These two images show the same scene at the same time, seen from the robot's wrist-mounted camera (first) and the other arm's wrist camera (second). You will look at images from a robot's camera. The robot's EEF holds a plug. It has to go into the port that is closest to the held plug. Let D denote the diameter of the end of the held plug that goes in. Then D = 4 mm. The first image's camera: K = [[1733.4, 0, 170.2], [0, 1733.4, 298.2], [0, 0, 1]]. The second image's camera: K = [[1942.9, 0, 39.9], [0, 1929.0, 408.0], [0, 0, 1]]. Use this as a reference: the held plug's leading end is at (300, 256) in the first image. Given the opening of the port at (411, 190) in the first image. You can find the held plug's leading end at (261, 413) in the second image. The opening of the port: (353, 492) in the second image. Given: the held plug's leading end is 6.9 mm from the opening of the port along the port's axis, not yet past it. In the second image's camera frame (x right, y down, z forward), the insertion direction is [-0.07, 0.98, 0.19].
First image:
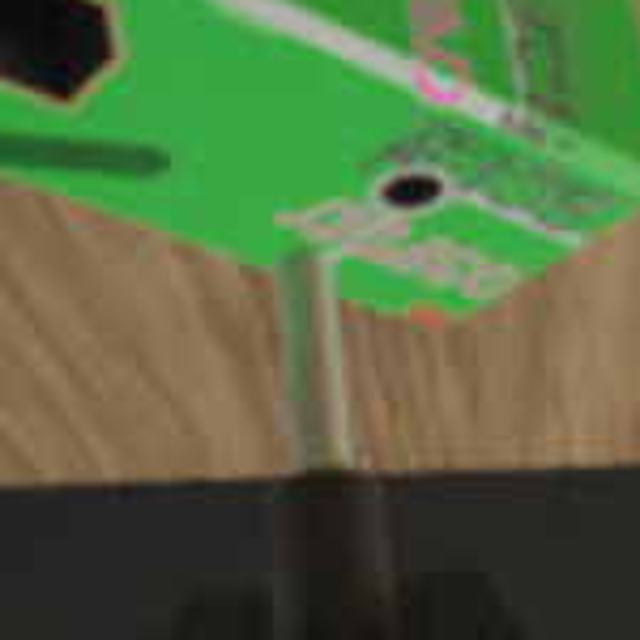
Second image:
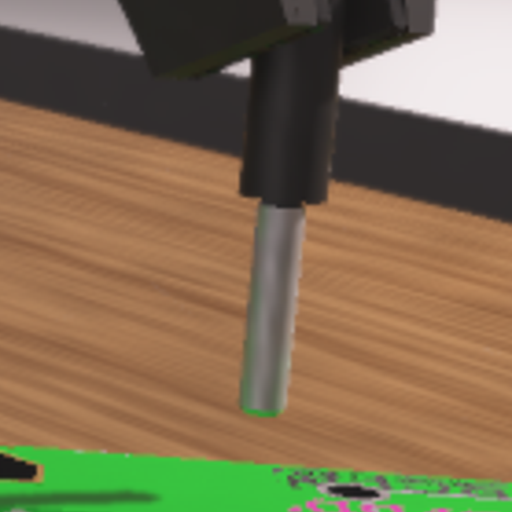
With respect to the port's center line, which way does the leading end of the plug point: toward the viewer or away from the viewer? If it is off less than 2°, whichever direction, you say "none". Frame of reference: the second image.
none
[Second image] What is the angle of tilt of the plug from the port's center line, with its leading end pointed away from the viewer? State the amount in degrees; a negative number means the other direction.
0
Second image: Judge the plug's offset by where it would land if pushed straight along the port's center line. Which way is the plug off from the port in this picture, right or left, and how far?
Left, 8 mm
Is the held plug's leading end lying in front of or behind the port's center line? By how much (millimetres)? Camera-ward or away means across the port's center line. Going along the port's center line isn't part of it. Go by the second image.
4 mm in front
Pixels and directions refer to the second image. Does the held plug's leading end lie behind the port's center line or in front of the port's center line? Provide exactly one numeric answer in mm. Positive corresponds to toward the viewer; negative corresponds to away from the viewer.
+4
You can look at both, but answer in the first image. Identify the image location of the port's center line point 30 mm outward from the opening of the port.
(466, 572)
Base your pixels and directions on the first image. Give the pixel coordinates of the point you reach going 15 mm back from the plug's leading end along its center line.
(319, 449)
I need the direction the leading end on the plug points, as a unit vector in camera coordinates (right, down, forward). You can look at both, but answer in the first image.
[-0.04, -0.86, 0.51]
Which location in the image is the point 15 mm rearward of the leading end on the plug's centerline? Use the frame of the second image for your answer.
(278, 235)
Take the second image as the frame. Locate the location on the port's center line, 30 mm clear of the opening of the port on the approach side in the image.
(390, 142)
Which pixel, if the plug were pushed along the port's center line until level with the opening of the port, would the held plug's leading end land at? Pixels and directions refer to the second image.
(253, 493)
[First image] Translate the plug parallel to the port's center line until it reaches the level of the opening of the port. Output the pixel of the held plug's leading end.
(292, 175)
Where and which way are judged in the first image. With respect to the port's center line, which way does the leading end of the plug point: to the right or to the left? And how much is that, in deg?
0°
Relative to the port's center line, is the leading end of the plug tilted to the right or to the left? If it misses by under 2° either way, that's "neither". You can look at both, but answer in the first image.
neither
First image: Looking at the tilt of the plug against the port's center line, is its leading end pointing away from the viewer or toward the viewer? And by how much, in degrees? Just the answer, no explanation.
0°
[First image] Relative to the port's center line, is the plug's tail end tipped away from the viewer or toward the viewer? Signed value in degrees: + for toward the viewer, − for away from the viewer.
0
